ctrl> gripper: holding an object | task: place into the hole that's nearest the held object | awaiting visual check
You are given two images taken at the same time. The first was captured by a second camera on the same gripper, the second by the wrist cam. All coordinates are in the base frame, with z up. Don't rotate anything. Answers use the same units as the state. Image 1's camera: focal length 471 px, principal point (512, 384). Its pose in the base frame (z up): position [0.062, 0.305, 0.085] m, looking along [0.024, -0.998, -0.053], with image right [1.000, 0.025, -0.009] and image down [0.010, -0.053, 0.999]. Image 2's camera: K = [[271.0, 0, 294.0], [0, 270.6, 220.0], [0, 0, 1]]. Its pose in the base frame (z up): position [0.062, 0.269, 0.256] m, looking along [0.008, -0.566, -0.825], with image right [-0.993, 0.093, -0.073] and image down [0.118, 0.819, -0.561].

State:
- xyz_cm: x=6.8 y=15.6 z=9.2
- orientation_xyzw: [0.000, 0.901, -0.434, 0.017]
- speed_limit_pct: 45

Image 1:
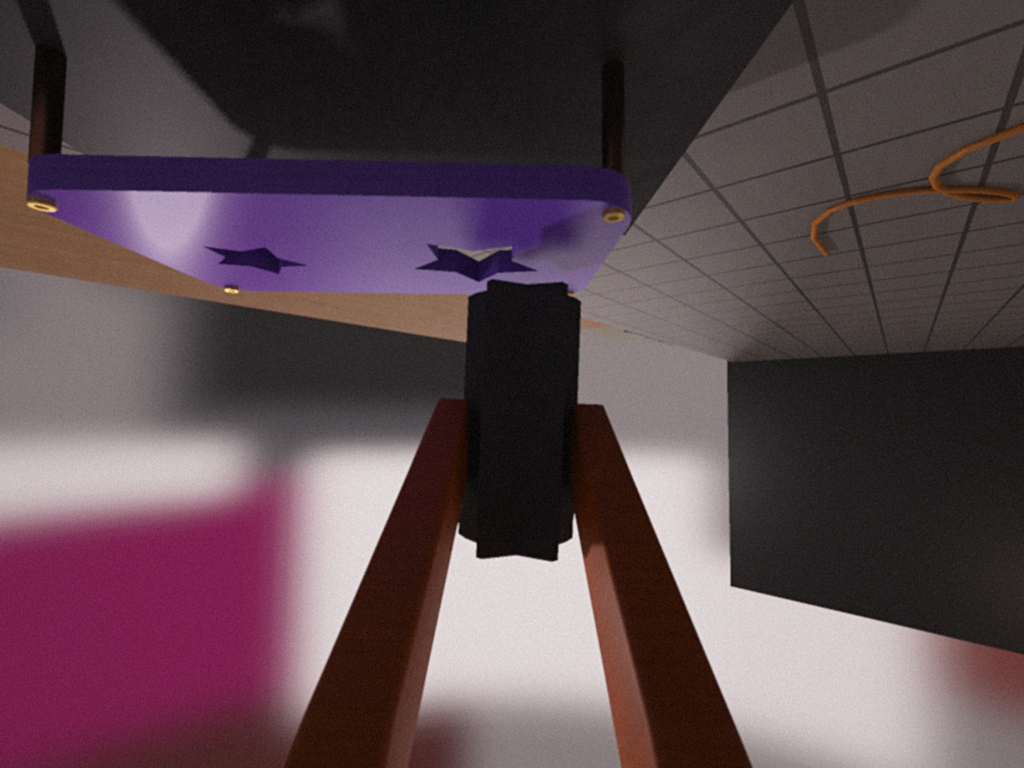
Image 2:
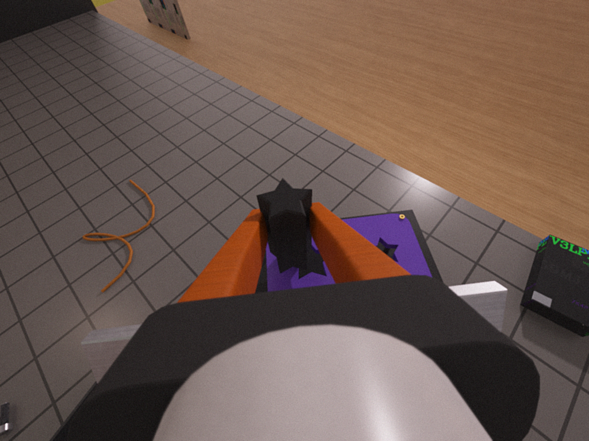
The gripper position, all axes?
x=6.8 y=15.6 z=9.2
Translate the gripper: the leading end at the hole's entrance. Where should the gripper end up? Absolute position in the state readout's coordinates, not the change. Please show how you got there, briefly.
Now at x=6.8 y=15.6 z=9.2
Move by x=-1.5 y=0.2 z=-0.8
x: 6.8 - 1.5 = 5.3
y: 15.6 + 0.2 = 15.8
z: 9.2 - 0.8 = 8.4
So: x=5.3 y=15.8 z=8.4
